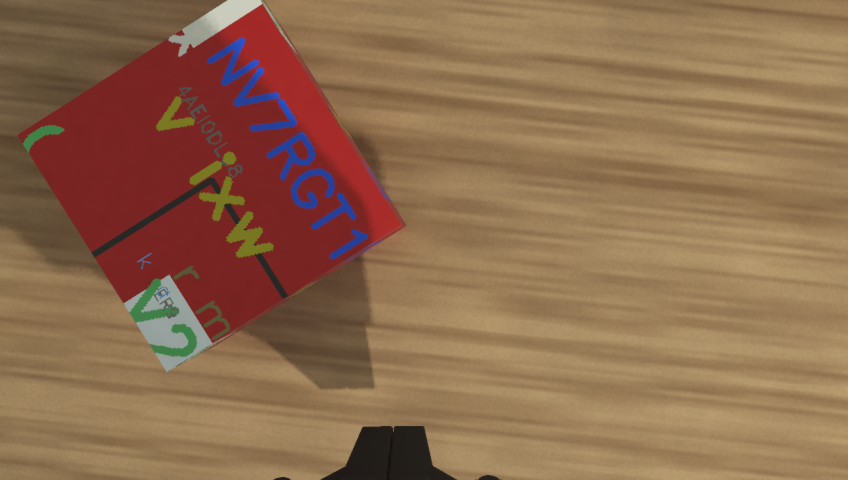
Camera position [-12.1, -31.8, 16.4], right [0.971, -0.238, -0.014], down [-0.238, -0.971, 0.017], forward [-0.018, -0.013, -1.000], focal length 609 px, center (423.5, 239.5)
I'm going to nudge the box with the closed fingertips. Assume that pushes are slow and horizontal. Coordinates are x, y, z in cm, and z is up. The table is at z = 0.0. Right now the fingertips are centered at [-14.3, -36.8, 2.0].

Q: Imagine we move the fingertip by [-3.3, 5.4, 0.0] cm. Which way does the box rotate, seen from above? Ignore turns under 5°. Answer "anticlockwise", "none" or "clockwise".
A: clockwise
